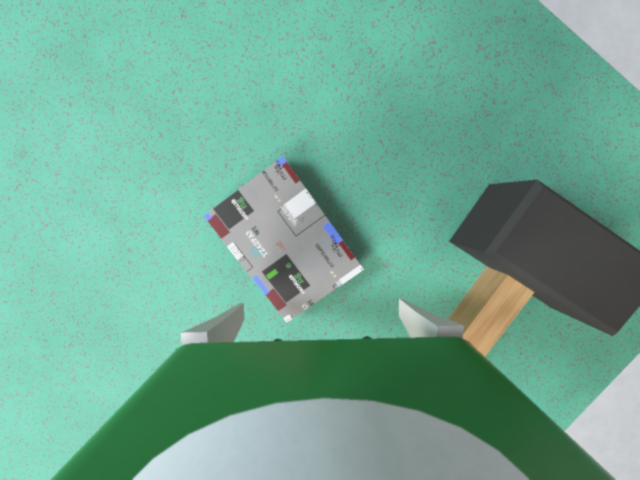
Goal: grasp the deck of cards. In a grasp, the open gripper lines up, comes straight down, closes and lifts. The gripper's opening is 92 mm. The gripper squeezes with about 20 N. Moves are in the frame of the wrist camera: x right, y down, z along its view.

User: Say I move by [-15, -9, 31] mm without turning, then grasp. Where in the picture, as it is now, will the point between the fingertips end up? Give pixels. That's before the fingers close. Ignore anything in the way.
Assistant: [300, 285]

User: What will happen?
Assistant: It slips out as the fingers close.
